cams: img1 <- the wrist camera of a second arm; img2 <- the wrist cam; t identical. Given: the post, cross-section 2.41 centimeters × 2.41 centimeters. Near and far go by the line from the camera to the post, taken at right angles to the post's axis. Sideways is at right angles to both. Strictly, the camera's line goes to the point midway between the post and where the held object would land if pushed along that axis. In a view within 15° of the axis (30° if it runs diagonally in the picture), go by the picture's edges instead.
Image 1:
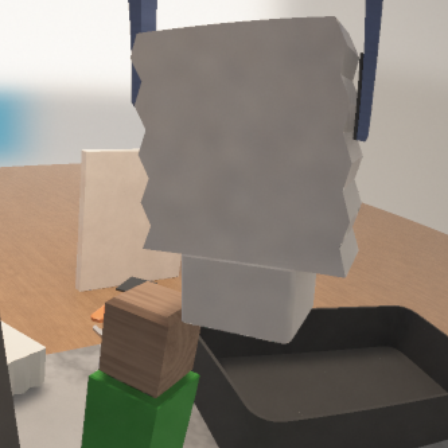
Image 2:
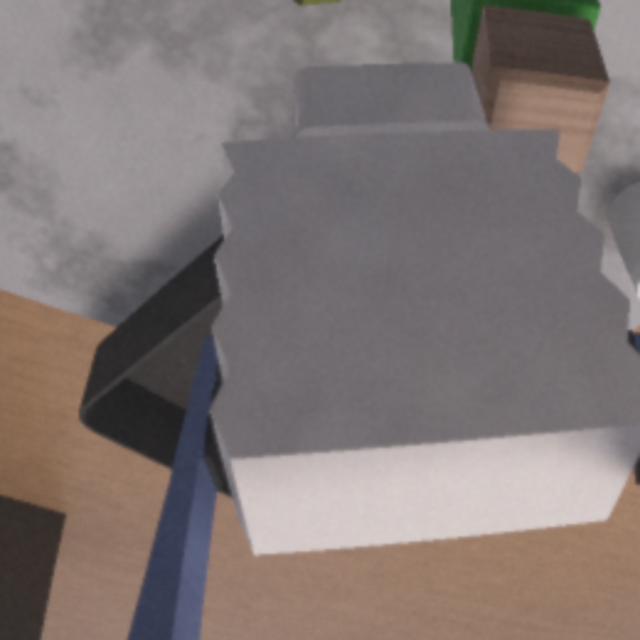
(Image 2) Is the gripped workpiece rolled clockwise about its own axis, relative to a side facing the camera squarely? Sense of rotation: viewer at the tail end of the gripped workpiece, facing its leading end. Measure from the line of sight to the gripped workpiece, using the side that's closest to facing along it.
Yes
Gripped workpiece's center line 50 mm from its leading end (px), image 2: (413, 326)
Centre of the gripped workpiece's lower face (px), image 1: (250, 312)
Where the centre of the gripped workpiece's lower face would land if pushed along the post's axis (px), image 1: (247, 328)

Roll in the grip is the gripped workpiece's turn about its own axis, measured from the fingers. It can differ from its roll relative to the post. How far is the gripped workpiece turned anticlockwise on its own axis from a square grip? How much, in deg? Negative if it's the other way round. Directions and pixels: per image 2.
-4
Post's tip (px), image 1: (156, 297)

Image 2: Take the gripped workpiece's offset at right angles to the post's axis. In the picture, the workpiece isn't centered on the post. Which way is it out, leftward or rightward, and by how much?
Leftward, 31.8 mm

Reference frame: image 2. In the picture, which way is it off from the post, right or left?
left
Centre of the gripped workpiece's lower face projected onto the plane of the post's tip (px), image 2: (381, 118)
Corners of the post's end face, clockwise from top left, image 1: (114, 296), (147, 280), (197, 298), (167, 317)

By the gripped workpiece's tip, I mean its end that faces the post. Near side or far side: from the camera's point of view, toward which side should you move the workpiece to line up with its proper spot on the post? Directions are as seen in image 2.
Far side

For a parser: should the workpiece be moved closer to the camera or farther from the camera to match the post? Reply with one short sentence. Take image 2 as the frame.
It should be moved farther from the camera.
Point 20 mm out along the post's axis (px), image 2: (551, 191)

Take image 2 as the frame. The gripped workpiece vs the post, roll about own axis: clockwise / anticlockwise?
Anticlockwise

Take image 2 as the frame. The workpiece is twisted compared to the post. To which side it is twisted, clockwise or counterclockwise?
Counterclockwise
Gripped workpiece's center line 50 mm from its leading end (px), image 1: (253, 139)
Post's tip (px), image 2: (540, 127)
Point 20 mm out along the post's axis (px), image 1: (163, 238)
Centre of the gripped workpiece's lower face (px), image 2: (380, 133)
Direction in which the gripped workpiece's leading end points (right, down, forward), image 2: [-0.14, -0.78, 0.61]
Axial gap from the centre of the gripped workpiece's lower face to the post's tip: 5.2 mm

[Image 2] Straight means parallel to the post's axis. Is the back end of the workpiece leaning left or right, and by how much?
Right, 8°

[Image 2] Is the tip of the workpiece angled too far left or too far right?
Too far left

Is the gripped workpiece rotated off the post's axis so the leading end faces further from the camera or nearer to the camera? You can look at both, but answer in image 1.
Nearer

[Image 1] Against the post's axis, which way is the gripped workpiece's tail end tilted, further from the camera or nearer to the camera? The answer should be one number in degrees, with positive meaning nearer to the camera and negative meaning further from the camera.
-2
